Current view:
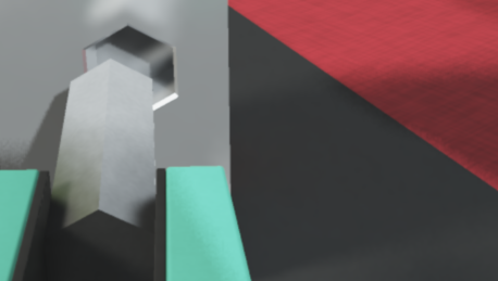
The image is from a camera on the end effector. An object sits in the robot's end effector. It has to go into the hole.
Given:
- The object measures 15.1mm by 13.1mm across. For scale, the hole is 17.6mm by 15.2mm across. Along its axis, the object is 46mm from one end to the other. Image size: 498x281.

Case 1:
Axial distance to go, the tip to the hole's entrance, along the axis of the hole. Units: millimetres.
12 mm
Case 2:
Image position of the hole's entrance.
(130, 73)
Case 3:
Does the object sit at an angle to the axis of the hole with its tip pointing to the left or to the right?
Left
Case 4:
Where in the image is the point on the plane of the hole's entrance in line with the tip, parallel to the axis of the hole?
(119, 70)
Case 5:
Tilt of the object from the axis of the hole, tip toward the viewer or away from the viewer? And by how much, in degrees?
Away, 2°
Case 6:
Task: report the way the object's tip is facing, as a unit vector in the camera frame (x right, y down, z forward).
[-0.02, -0.43, 0.90]
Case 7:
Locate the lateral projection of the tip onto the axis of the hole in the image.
(124, 104)
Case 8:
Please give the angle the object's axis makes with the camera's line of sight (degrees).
25°
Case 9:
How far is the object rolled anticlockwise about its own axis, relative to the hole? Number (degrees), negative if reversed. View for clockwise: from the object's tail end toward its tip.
-1
